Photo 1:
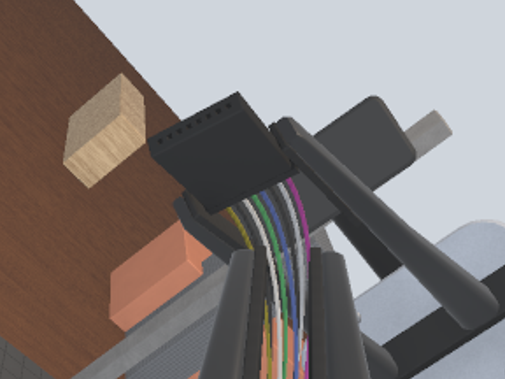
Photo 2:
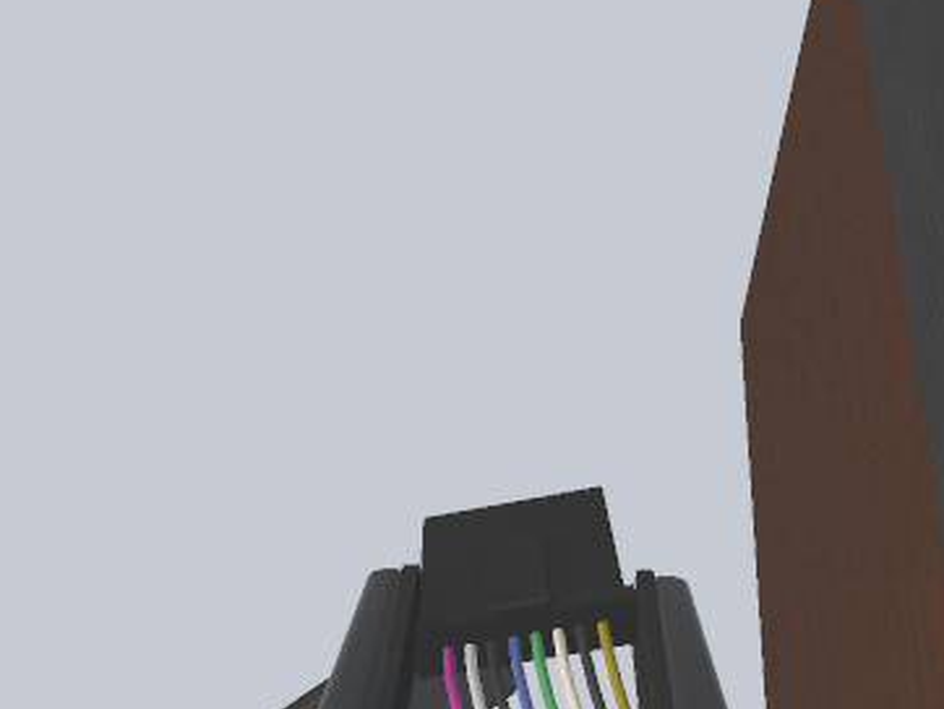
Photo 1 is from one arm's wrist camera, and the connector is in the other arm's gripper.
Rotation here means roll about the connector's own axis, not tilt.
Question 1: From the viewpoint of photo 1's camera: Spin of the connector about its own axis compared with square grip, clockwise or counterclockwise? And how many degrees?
clockwise, 11°

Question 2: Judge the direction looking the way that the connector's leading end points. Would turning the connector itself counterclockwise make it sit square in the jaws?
no

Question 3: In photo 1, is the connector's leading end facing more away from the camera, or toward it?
toward

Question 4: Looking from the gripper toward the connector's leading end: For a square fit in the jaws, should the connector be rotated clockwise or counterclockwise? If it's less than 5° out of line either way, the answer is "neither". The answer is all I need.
clockwise
